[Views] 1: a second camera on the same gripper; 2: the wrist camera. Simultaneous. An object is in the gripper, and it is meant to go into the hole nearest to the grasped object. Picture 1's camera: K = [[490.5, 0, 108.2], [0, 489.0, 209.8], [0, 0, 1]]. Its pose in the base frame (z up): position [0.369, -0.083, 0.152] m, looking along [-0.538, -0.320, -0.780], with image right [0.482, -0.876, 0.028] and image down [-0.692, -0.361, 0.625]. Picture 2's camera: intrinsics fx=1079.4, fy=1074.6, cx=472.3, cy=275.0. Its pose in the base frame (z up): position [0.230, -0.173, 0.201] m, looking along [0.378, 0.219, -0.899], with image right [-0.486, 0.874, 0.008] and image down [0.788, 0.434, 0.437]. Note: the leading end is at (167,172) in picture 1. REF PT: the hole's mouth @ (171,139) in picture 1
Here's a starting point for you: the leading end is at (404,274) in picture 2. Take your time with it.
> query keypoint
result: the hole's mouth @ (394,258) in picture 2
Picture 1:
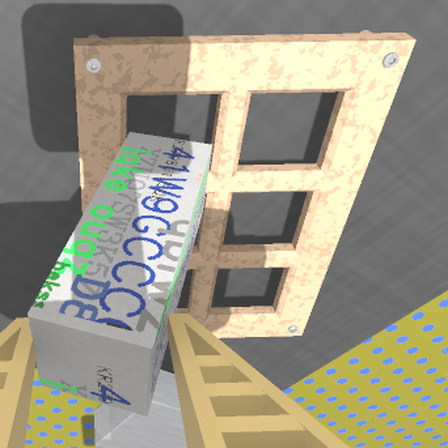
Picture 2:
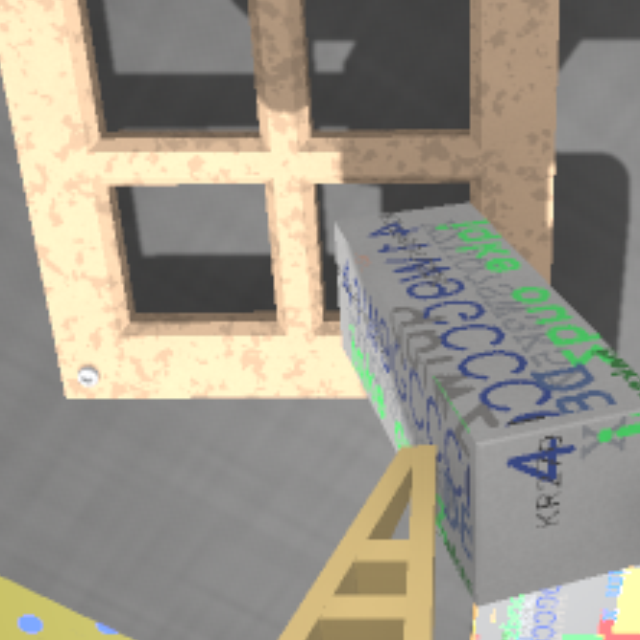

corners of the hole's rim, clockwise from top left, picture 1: (127,98), (223,96), (211,175), (125,177)
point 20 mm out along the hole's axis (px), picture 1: (180,175)
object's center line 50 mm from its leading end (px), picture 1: (119,293)
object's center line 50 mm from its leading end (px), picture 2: (509,421)
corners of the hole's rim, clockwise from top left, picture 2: (312,187), (470,186), (471,325), (322,326)
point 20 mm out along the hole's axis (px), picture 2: (387,308)
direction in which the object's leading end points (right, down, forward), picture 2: [-0.34, -0.40, 0.85]
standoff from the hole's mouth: 13.4 mm
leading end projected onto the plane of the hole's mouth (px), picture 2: (408,242)
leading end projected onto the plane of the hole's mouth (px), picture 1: (162,148)

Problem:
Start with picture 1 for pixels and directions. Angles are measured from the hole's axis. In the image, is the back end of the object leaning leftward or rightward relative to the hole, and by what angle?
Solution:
Leftward, 19°

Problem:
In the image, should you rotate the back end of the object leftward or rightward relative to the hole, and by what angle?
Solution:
Rightward, 19°

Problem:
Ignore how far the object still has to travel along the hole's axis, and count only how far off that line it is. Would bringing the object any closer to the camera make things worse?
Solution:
No

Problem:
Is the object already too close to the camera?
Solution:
No

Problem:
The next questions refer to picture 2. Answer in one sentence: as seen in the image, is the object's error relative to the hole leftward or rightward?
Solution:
Its error is rightward.

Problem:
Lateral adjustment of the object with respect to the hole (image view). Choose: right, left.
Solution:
Left
